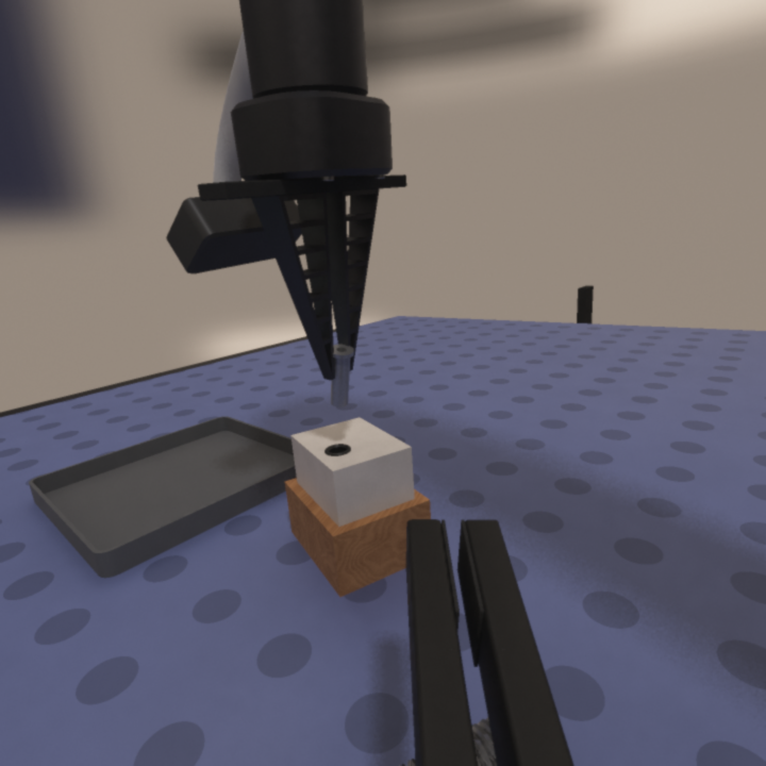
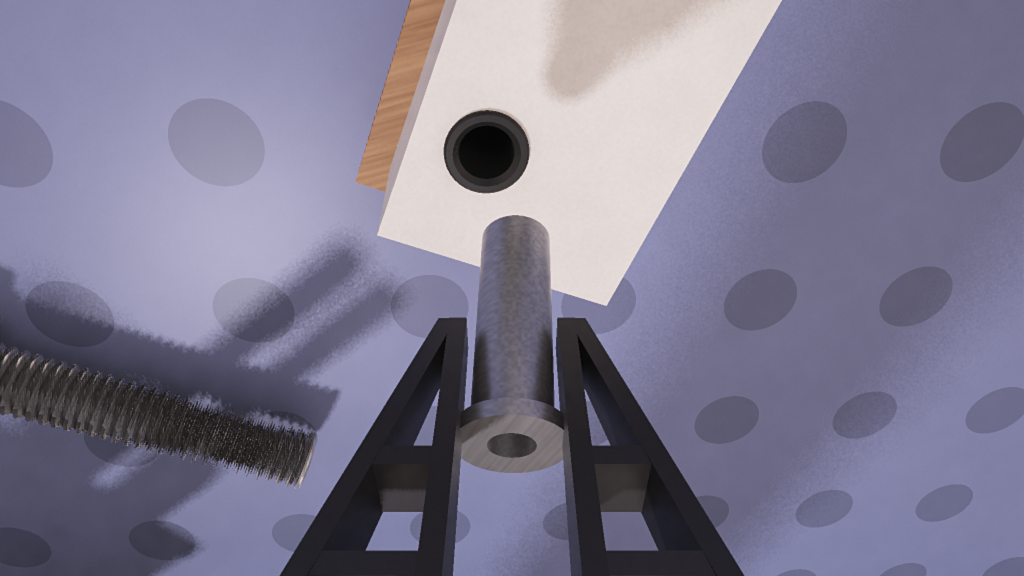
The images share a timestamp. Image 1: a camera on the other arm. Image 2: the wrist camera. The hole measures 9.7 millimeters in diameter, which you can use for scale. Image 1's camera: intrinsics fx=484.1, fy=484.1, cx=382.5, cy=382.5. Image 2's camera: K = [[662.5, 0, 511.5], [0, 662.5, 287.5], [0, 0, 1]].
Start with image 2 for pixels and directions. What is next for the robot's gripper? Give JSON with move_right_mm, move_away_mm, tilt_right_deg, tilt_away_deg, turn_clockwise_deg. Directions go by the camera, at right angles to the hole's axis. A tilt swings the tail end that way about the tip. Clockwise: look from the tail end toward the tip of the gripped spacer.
{"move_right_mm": -2.5, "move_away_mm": -2.5, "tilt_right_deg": 7, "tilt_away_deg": -14, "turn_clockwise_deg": 0}
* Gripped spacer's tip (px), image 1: (339, 402)
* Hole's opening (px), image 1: (337, 448)
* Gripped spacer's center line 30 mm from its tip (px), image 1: (341, 352)
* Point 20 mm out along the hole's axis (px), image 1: (334, 414)
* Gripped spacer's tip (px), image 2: (515, 240)
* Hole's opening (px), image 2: (486, 155)
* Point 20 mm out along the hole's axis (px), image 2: (493, 206)
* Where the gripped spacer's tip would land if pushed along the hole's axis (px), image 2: (503, 166)
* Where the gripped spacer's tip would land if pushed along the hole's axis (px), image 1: (344, 447)

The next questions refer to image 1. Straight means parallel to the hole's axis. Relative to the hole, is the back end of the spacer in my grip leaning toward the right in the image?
Yes
